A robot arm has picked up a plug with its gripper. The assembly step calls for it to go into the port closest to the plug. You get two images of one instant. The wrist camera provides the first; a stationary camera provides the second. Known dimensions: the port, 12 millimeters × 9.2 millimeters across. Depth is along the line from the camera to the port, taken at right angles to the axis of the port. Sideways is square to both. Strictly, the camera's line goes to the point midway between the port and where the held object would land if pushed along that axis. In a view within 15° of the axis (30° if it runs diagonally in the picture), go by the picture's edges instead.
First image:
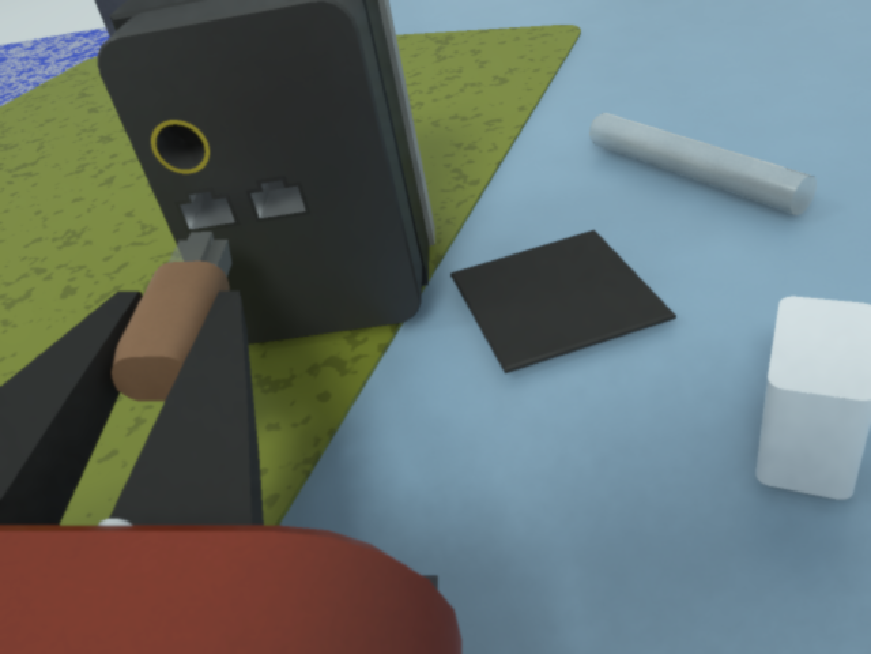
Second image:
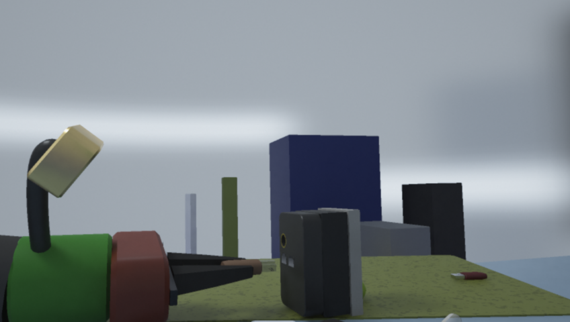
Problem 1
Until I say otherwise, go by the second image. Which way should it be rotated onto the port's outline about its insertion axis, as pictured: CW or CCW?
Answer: CCW
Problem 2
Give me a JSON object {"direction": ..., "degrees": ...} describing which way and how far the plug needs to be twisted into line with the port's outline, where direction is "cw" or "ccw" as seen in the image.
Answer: {"direction": "ccw", "degrees": 9.8}
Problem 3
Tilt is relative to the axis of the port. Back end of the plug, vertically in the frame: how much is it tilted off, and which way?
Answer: 1.6°, up
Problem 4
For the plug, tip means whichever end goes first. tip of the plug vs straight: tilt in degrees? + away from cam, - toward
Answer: +3.4°
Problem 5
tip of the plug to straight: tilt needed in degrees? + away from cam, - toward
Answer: -3.4°
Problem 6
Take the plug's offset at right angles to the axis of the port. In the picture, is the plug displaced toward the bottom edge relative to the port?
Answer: Yes
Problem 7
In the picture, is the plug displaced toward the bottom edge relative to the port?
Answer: Yes
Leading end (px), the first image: (206, 251)
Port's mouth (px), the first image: (207, 213)
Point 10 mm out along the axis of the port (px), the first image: (197, 234)
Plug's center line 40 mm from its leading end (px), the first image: (165, 348)
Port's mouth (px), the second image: (283, 259)
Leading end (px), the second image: (274, 265)
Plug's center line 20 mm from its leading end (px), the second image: (254, 267)
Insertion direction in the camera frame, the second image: [0.94, 0.00, 0.34]
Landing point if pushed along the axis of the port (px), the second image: (284, 265)
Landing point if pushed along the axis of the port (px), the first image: (215, 230)
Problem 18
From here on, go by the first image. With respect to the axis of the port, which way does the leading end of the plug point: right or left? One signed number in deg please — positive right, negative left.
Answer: -0.9
